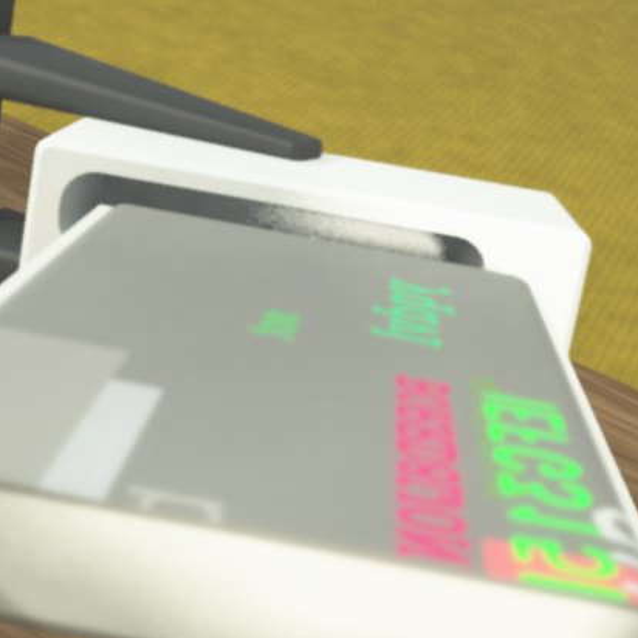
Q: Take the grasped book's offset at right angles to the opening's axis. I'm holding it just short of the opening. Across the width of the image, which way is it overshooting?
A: To the right.

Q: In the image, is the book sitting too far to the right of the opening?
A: Yes

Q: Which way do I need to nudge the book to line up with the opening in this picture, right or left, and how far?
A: Left, 9 mm

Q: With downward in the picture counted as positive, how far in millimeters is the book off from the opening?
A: +2 mm

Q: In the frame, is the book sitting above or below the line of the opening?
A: Below

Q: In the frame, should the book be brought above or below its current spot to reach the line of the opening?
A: Above
